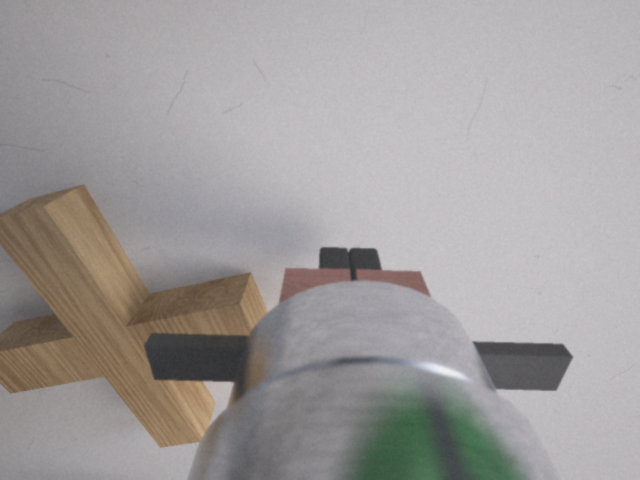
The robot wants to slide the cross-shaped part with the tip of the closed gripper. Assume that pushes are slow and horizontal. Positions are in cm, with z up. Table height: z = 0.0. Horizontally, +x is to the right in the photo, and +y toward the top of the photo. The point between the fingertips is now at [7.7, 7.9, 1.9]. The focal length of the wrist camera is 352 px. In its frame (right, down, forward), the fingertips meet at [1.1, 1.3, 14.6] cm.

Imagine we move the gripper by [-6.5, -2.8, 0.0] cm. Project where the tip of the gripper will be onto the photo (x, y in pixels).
[202, 321]

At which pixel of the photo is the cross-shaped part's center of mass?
[127, 334]

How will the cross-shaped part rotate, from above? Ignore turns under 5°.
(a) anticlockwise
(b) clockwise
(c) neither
c
